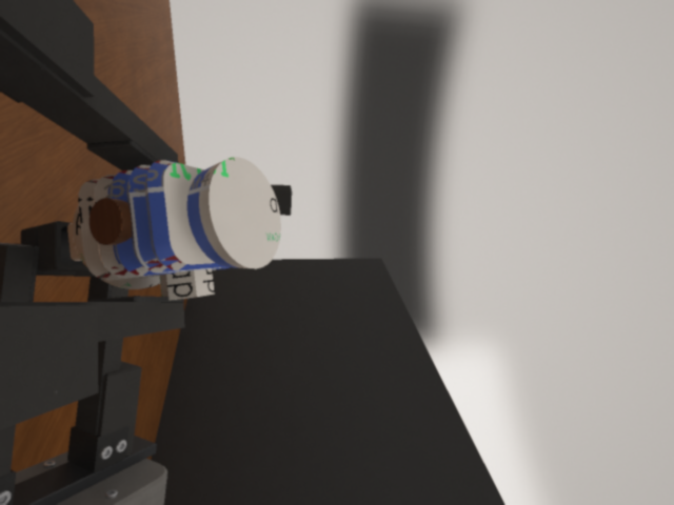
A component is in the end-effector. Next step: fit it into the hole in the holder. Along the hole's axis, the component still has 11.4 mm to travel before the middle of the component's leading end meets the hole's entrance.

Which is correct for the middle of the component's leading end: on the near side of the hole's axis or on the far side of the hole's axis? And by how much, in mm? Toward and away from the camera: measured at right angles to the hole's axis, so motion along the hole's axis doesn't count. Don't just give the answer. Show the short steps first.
Leading end at (100, 242), hole at (94, 248)
Gap along the axis ≈ 11.4 mm
Pushed straight in, it lands at (81, 246)
Its miss has a component of 11.8 px to the near side
Scale that way ≈ 2.23 px/mm
Offset = 11.8 / 2.23 = 5.3 mm
Answer: 5.3 mm to the near side

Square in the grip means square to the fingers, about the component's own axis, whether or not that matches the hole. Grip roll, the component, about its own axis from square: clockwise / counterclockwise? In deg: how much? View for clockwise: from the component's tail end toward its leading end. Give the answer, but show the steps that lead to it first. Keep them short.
Across its leading end, its midline runs from (98, 225) to (102, 259)
Square in the fingers, that would run from (100, 225) to (100, 259)
So it's rolled about 6° counterclockwise
Answer: 6 degrees counterclockwise

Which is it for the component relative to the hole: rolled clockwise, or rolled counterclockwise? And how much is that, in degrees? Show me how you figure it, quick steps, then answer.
Across its leading end, its midline runs from (98, 225) to (102, 259)
Matched to the hole, that would run from (100, 225) to (100, 259)
So it's rolled about 6° counterclockwise
Answer: 6 degrees counterclockwise

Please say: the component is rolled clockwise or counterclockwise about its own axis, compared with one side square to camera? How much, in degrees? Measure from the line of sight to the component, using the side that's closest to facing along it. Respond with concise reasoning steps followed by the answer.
Across its leading end, its midline runs from (98, 225) to (102, 259)
Square to the camera, that would run from (95, 225) to (105, 258)
So it's rolled about 10° clockwise
Answer: 10 degrees clockwise

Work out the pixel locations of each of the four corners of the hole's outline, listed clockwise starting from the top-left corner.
(60, 225), (122, 234), (123, 267), (60, 264)

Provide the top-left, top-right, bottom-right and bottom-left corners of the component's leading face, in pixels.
(67, 224), (125, 227), (129, 258), (71, 260)

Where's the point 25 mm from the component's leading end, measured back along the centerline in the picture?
(146, 233)

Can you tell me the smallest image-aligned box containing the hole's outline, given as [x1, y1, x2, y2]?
[60, 225, 123, 267]

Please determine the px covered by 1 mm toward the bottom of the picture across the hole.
2.4

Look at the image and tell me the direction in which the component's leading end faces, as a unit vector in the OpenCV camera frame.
[-0.92, 0.13, 0.38]

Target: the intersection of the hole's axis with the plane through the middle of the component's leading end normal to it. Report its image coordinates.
(112, 244)

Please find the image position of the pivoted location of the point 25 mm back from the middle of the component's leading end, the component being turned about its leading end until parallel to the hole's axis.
(146, 233)
